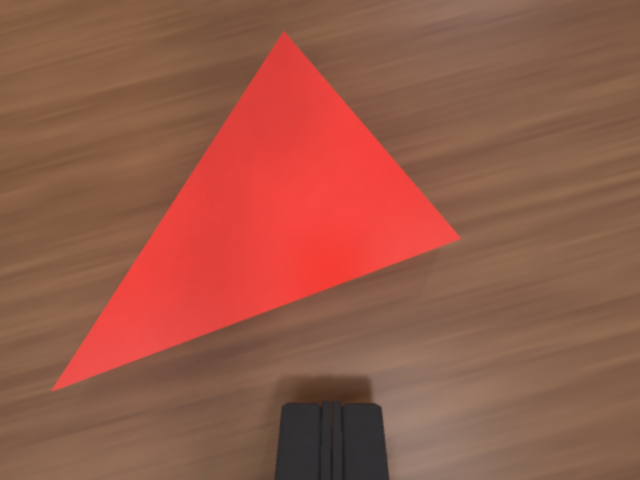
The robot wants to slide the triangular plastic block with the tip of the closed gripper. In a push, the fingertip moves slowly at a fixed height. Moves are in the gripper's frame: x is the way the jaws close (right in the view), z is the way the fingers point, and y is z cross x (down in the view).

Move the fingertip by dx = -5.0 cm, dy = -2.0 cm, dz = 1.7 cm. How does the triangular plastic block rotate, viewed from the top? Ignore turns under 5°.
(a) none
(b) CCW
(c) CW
c

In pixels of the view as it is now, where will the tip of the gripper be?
(131, 303)

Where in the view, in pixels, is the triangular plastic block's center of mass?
(270, 221)
